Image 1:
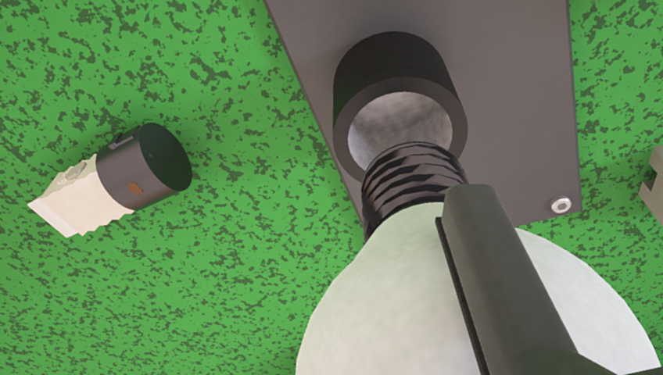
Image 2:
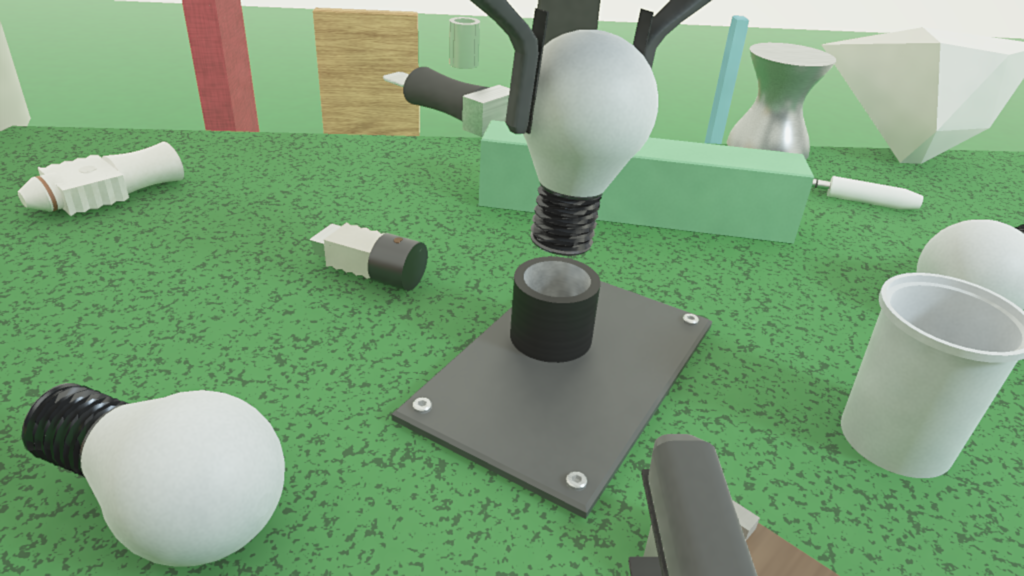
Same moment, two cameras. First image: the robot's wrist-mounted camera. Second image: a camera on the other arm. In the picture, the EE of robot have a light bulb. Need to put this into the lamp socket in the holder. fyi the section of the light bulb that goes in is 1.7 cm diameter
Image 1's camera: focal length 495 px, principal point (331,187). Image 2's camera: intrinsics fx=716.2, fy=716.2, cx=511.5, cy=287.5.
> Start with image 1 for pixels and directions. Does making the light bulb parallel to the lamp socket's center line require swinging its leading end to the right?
yes
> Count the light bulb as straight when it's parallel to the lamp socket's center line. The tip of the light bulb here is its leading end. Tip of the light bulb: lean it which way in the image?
Right
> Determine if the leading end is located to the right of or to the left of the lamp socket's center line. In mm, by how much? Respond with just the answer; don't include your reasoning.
right, 0.5 mm
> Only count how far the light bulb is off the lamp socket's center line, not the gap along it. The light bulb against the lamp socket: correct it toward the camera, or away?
toward the camera
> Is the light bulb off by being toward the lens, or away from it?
Away from the lens, 1.1 mm.
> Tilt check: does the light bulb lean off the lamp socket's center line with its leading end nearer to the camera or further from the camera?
further
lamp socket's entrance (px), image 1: (399,138)
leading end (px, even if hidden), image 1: (411,185)
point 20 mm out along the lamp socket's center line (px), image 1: (414,212)
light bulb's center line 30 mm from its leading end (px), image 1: (450,333)
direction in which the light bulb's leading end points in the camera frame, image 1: [-0.01, -0.55, 0.84]
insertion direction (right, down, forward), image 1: [0.00, -0.62, 0.78]
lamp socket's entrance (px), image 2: (557,278)
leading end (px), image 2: (560,242)
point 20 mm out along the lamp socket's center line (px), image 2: (564,213)
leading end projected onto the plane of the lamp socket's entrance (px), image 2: (556,280)
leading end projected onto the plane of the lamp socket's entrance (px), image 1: (403,143)
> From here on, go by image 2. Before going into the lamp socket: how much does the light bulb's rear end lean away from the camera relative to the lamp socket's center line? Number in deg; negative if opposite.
+3
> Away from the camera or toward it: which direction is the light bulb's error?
Toward the camera.
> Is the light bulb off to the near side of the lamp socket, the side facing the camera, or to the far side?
near
